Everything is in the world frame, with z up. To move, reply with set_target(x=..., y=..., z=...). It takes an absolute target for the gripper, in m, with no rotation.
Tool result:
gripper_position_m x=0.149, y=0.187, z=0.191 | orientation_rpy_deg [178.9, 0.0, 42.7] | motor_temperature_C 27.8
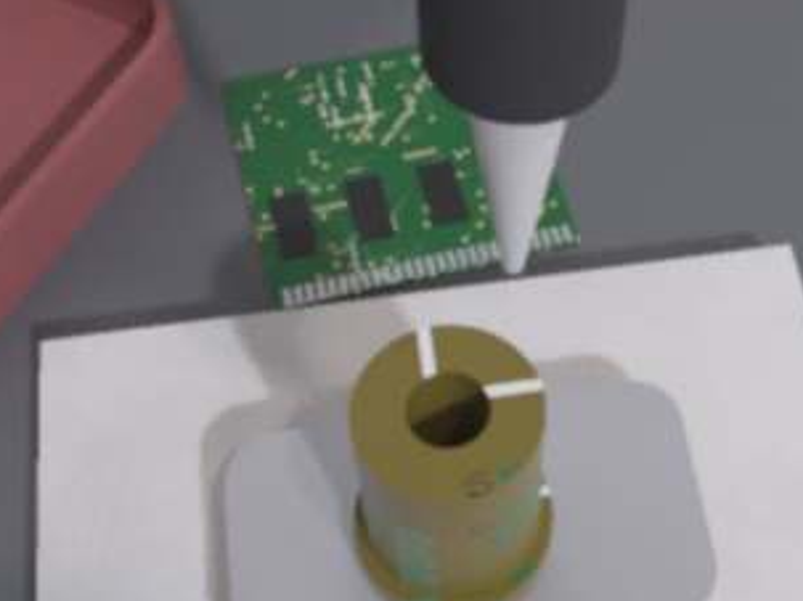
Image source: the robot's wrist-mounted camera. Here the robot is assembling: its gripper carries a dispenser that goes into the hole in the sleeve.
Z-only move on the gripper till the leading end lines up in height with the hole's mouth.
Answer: set_target(x=0.149, y=0.187, z=0.147)

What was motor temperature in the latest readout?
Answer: 27.8 C

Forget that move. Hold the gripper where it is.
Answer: set_target(x=0.149, y=0.187, z=0.191)
